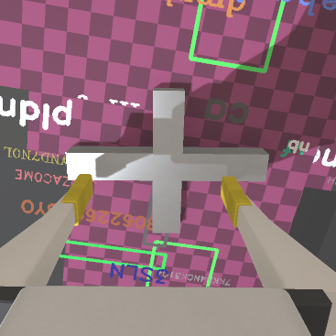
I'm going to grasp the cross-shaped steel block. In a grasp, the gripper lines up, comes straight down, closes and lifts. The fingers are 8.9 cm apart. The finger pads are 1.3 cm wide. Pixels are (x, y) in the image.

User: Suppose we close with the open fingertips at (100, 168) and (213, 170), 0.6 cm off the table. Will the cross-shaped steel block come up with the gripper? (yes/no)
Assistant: no
